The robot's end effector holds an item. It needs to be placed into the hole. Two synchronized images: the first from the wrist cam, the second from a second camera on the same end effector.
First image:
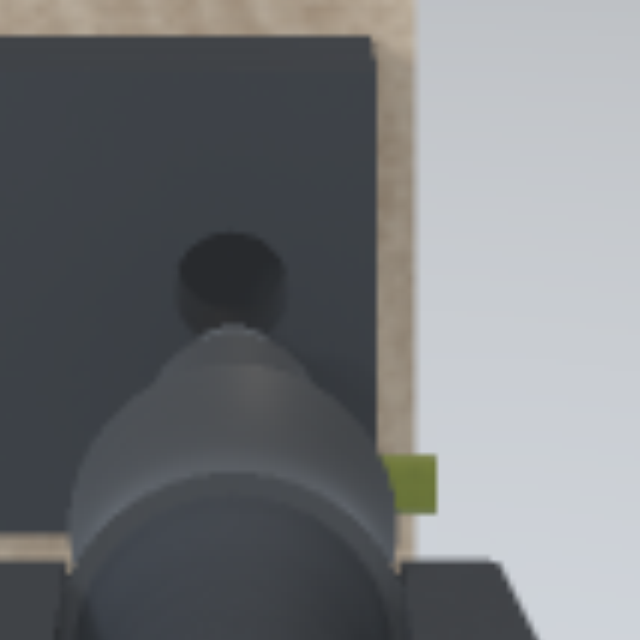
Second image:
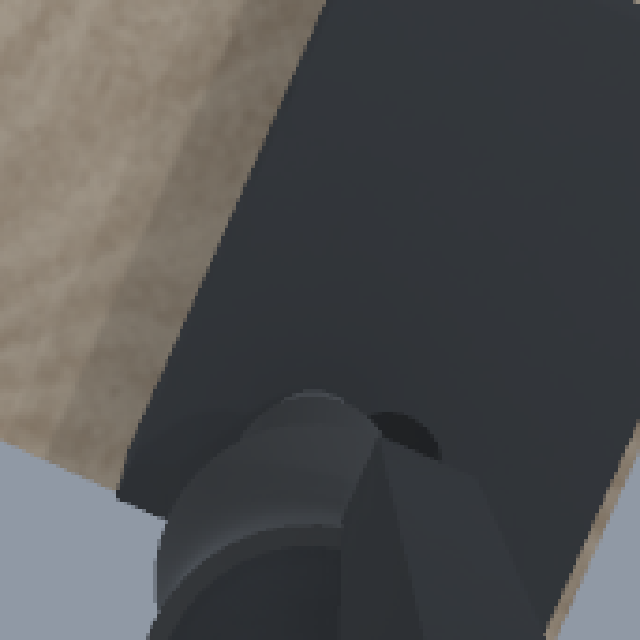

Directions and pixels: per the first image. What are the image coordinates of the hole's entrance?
(231, 289)
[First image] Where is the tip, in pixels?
(233, 378)
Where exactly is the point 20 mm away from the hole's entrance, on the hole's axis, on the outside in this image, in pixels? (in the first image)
(231, 438)
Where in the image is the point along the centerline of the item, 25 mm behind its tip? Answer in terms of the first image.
(233, 582)
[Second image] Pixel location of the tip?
(313, 440)
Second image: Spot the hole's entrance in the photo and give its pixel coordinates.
(387, 467)
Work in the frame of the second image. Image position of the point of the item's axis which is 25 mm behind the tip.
(310, 631)
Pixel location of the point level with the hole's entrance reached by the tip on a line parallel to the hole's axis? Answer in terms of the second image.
(313, 436)
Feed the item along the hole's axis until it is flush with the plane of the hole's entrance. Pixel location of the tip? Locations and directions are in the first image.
(233, 373)
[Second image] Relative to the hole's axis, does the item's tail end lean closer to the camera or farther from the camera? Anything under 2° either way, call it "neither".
neither
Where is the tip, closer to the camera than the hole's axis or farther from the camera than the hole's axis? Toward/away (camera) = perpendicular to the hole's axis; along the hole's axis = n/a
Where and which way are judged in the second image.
Closer
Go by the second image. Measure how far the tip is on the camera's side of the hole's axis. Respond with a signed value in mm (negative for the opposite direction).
+2
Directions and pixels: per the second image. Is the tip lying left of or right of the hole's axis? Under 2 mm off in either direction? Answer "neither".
Left
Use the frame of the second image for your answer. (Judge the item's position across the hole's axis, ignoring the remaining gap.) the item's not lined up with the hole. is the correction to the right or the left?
to the right
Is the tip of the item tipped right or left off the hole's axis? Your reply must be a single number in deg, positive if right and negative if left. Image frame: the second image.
-1
